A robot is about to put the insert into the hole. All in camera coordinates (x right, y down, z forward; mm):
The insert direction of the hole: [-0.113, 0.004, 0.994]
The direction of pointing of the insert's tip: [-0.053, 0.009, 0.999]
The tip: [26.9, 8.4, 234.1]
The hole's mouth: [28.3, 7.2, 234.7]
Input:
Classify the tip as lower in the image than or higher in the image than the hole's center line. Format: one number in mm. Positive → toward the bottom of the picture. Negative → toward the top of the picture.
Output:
1
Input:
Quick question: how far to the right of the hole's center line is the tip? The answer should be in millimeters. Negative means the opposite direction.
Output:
-1
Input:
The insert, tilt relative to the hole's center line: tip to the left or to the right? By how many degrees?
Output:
Right, 3.4°
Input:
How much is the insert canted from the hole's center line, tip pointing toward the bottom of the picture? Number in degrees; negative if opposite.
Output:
0.3
